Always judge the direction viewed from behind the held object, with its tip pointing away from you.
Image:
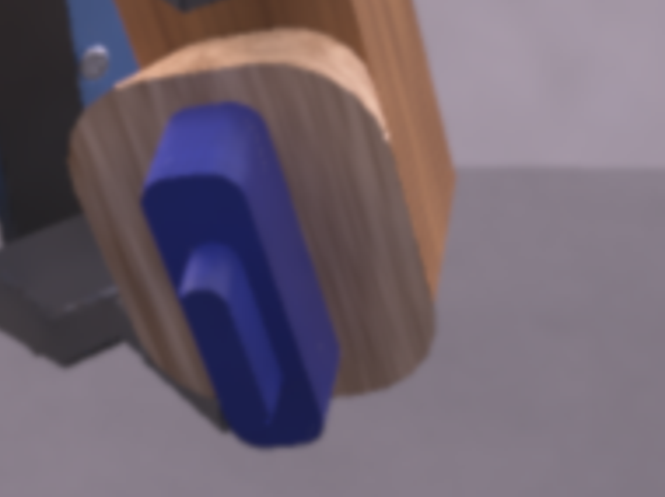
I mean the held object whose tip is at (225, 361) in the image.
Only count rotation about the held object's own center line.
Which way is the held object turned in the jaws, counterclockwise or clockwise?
clockwise
